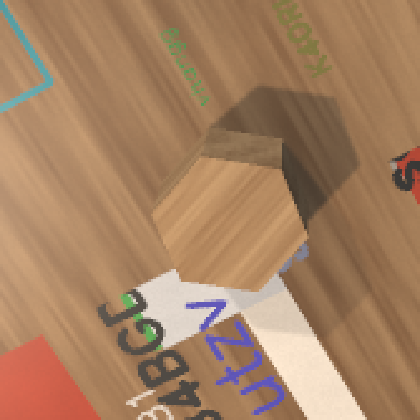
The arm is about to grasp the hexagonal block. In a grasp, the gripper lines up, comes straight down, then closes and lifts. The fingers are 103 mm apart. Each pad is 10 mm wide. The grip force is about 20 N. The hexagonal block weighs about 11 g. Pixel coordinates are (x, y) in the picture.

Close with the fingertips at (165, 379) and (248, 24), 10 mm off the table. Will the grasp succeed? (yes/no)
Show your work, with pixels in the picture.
Way in: clear.
The fingers overlap it by 8 mm from their tips.
Width at the pads: 34 mm
Once gripped, the pads press on it head-on.
Weight: about 11 g
Center of mass: (233, 208), 7 mm horizontally from the middle of where it's gripped
The pads can hold that.
Answer: yes
